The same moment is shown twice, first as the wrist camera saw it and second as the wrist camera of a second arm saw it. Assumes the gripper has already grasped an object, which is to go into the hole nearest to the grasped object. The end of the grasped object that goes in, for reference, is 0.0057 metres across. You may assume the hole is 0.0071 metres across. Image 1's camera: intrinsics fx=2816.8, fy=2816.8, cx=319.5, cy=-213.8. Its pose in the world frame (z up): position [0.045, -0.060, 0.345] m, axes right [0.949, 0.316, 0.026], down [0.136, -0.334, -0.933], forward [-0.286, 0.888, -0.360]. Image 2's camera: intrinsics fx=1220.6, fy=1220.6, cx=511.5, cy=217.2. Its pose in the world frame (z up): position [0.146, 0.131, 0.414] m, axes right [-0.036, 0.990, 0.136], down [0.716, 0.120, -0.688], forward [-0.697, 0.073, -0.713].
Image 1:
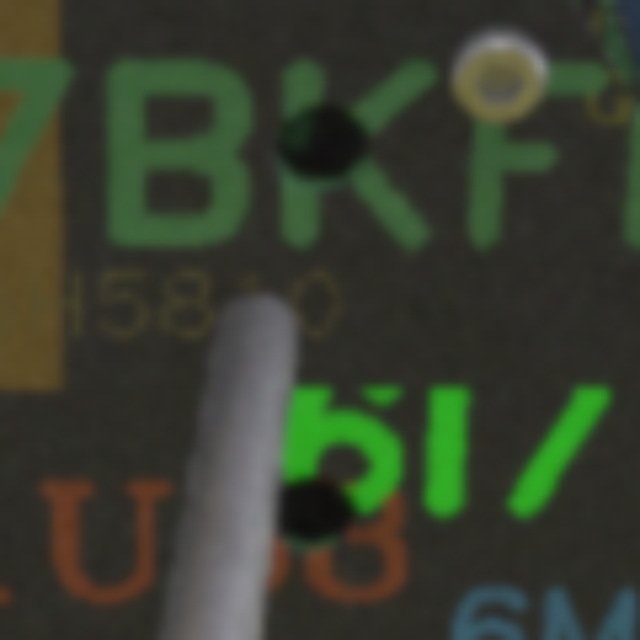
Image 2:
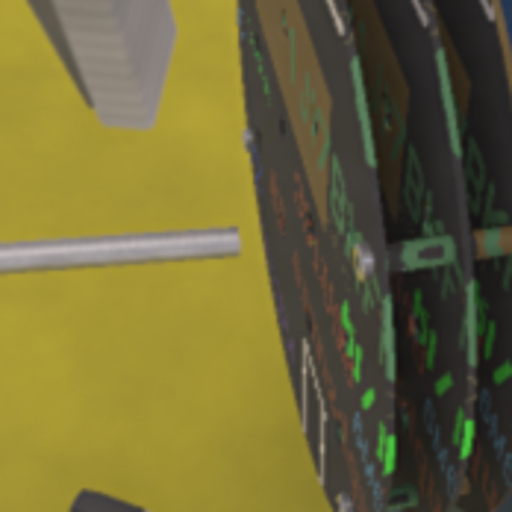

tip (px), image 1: [257, 330]
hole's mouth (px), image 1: [322, 150]
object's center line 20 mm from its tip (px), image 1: [230, 506]
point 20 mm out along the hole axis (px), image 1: [333, 291]
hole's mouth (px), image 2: [351, 235]
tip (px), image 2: [238, 241]
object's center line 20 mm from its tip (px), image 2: [127, 249]
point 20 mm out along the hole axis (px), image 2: [243, 250]
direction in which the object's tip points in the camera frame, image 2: [0.97, -0.07, 0.25]
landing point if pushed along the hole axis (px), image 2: [344, 226]
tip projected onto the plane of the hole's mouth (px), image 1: [253, 185]
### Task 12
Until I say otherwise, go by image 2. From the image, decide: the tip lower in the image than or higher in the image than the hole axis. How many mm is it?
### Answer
higher, 1.8 mm
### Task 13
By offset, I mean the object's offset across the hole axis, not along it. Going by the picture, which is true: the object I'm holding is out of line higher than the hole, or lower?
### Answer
higher
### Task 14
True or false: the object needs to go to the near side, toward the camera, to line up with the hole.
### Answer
True
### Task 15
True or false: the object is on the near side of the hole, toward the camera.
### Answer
False
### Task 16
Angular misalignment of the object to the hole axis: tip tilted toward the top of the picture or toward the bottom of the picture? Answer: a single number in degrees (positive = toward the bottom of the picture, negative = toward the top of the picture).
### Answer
4
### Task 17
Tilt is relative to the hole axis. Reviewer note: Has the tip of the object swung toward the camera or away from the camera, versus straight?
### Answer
The tip has swung 4° toward the camera.
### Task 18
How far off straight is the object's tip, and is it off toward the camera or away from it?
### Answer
4°, toward the camera
